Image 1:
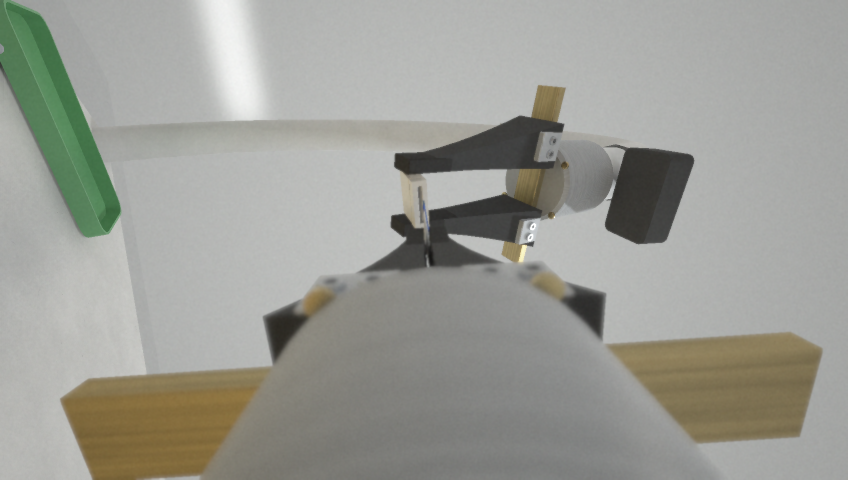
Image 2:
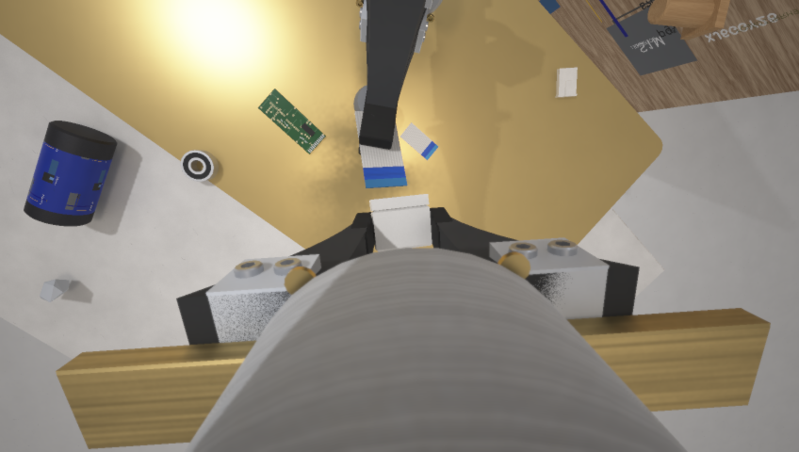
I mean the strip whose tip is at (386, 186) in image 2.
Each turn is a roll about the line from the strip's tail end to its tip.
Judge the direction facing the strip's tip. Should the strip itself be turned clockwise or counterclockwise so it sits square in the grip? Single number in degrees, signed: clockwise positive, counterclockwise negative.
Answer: -5
